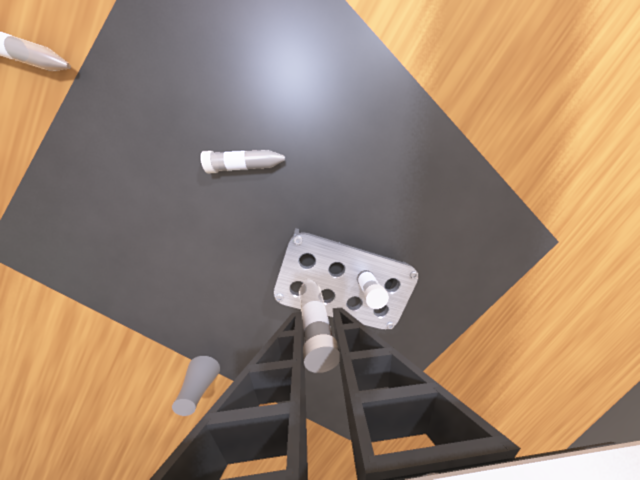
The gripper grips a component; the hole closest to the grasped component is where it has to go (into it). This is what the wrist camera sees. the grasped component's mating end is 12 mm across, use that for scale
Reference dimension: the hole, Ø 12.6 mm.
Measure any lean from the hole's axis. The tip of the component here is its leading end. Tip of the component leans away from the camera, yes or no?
No
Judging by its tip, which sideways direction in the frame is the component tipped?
Left
